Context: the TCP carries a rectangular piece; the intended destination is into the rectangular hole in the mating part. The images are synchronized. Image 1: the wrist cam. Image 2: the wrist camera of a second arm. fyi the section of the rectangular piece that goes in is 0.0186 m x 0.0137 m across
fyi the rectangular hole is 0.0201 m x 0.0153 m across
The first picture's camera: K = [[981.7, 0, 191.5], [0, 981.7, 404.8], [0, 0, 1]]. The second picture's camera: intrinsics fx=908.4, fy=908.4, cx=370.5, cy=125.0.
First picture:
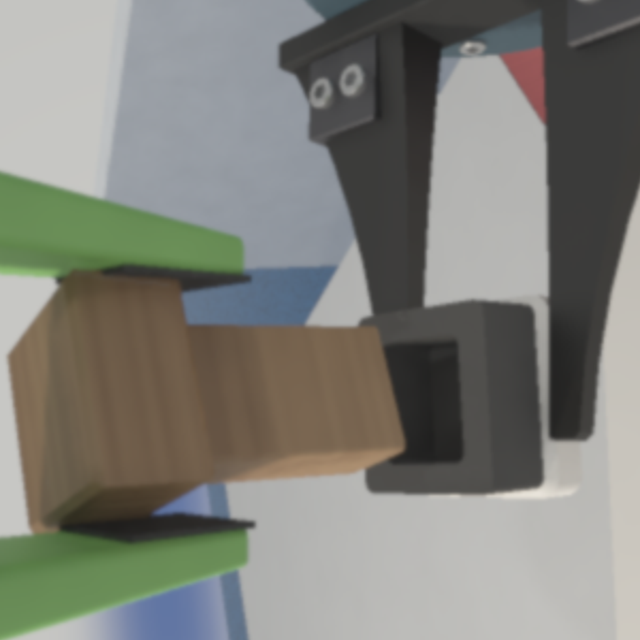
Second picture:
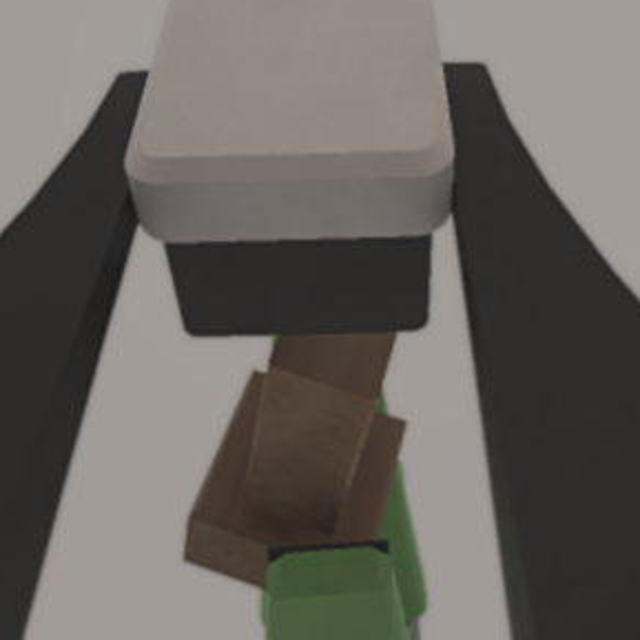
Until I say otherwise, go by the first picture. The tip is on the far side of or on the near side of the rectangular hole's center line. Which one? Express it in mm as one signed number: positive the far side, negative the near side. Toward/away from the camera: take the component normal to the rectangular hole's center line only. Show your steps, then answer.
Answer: The first picture: tip at [362, 401], rectangular hole at [420, 401]
The second picture: tip at [343, 322], rectangular hole at [310, 226]
Let g be the gap along the axis, d the offset away from the first picture's camera, and s the offset downward in the first picture
s ≈ -0.1 mm
In the first picture it looks 8.2 mm out along the axis: 0.61 g + 0.79 d = 8.2
In the second picture it looks 3.1 mm across the axis (right is positive): -1.0 d + 0.05 s = 3.1
Solving: g = 17.5 mm, d = -3.1 mm
Final answer: -3.1

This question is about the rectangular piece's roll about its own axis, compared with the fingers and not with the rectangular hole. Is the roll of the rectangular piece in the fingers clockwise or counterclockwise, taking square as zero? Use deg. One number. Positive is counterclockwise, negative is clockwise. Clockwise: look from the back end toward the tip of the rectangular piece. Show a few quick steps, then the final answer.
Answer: Across its tip, its midline runs from [348, 342] to [376, 463]
Square in the fingers, that would run from [361, 337] to [364, 465]
So it's rolled about 18° counterclockwise
Final answer: 18

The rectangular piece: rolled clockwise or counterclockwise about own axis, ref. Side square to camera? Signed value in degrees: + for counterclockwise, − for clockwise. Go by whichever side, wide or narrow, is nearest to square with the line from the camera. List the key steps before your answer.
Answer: Across its tip, its midline runs from [348, 342] to [376, 463]
Square to the camera, that would run from [360, 337] to [364, 465]
So it's rolled about 18° counterclockwise
Final answer: 18

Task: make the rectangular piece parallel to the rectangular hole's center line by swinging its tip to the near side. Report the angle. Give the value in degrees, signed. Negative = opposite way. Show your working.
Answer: If it were straight, the rectangular piece would be seen about 41° from end-on
It's seen about 53° from end-on
Its back end leans 53 - 41 = 12° to the far side, so its tip points to the near side
Final answer: -12

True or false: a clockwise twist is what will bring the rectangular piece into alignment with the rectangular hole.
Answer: True

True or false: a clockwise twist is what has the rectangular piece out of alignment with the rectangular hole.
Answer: False
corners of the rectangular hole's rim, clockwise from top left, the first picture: [380, 343], [457, 332], [464, 464], [386, 465]
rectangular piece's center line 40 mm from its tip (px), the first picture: [107, 409]
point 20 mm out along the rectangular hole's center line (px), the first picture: [334, 402]
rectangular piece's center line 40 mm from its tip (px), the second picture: [299, 486]
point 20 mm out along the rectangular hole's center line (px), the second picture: [319, 336]
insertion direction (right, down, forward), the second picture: [-0.02, -0.77, -0.64]
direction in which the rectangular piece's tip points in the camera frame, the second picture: [0.18, -0.76, -0.63]
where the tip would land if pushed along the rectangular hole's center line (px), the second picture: [337, 225]
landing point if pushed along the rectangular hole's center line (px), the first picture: [436, 400]

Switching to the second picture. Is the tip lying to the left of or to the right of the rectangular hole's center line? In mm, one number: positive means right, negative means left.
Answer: 3.1

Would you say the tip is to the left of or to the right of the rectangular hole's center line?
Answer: right
